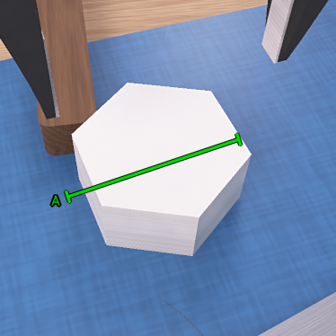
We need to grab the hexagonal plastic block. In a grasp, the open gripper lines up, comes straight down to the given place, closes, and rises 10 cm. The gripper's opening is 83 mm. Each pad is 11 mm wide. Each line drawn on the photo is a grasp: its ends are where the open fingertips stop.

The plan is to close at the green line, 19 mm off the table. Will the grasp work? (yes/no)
yes
